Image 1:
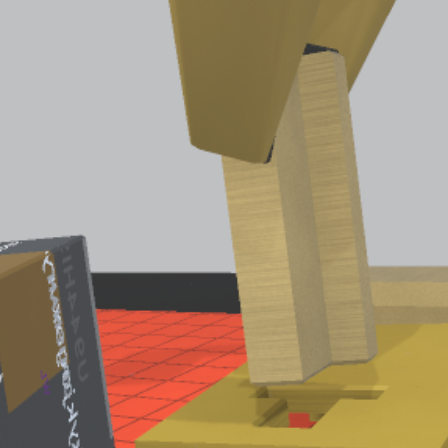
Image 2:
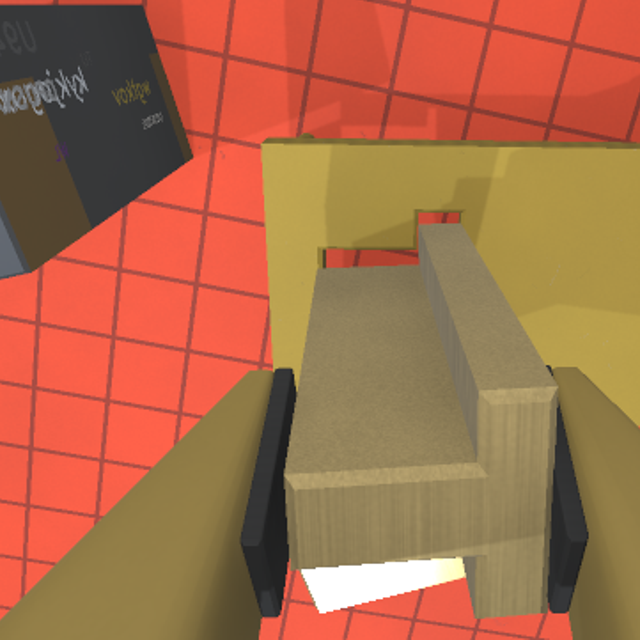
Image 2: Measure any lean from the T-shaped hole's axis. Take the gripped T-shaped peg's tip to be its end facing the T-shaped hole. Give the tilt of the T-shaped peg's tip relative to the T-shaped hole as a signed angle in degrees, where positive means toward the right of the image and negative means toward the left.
-4°

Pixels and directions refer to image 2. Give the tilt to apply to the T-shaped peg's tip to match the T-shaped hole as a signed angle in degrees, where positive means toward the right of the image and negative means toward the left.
+4°

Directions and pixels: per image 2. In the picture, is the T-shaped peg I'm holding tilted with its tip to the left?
Yes

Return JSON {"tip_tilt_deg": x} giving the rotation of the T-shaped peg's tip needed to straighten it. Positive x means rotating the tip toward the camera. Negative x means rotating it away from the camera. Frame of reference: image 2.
{"tip_tilt_deg": 3}

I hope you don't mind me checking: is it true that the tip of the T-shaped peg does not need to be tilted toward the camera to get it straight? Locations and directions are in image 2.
No
